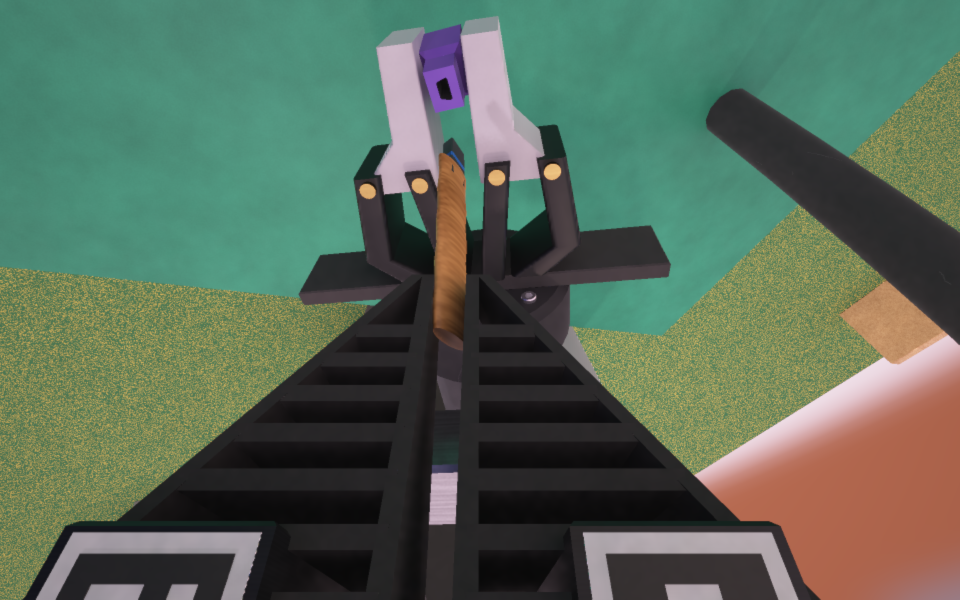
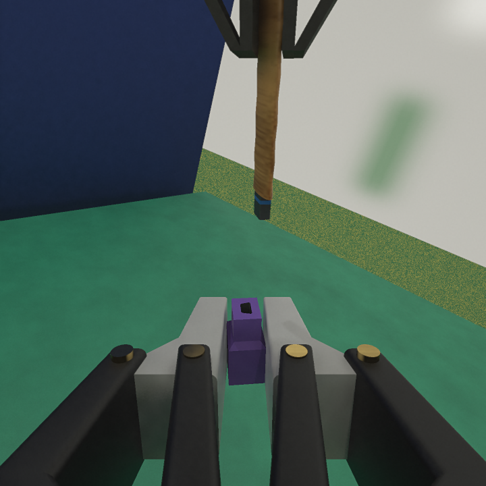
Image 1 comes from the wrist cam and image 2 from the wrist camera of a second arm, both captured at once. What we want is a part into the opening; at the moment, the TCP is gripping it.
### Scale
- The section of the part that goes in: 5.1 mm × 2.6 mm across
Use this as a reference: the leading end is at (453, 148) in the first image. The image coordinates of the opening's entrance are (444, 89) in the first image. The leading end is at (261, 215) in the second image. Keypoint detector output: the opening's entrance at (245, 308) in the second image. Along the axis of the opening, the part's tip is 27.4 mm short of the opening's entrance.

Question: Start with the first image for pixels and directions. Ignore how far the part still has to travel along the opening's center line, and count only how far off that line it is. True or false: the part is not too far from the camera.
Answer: True
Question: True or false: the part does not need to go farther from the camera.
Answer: False
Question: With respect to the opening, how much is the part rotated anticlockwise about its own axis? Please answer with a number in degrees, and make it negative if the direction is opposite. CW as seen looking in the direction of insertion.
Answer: 14
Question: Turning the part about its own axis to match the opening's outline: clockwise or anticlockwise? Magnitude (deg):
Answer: 14 deg clockwise
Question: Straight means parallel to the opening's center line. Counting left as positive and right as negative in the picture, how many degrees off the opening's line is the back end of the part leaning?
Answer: -3°
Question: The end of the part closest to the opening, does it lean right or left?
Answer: It leans left.
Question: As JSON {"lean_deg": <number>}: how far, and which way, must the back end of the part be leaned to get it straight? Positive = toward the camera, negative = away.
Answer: {"lean_deg": 9}
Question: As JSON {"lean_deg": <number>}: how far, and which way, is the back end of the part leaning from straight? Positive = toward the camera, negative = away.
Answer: {"lean_deg": -9}
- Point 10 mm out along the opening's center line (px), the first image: (441, 109)
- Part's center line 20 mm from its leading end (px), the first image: (451, 223)
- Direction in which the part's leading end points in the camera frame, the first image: [-0.02, -0.85, 0.52]
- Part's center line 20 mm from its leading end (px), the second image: (265, 131)
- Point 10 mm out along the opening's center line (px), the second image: (246, 277)
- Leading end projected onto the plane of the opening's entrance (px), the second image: (257, 308)
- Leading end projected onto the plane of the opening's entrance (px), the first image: (457, 88)
